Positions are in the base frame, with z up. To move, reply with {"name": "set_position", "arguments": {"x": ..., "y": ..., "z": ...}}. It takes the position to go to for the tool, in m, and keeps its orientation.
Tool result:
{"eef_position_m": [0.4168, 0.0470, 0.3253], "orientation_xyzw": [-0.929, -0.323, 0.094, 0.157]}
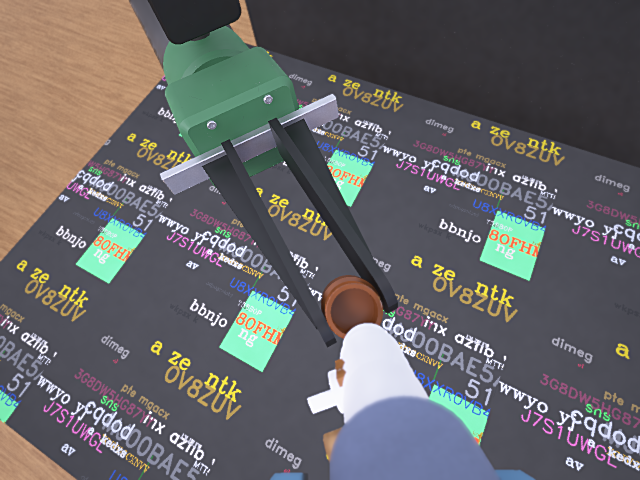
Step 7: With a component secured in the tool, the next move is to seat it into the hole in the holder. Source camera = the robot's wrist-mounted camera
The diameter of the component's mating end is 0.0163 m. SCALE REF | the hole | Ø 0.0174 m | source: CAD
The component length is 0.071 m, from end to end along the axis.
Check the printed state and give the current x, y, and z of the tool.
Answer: [0.4168, 0.0470, 0.3253]
